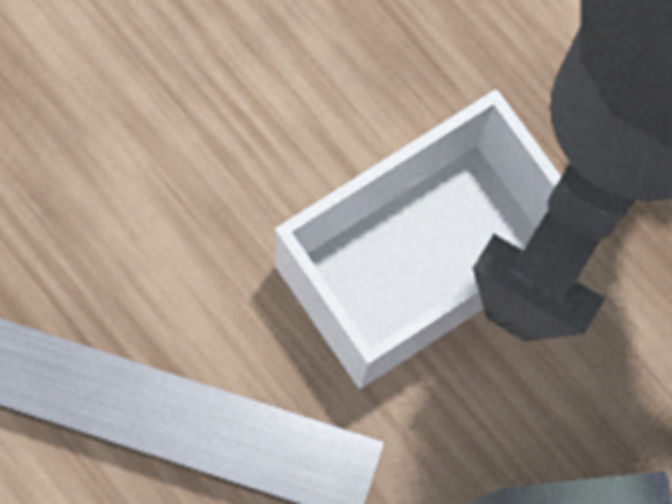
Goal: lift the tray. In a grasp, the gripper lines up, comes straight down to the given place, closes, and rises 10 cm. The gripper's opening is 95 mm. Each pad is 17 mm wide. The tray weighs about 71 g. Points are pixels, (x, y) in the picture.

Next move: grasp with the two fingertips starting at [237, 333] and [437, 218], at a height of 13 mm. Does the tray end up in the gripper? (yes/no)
yes
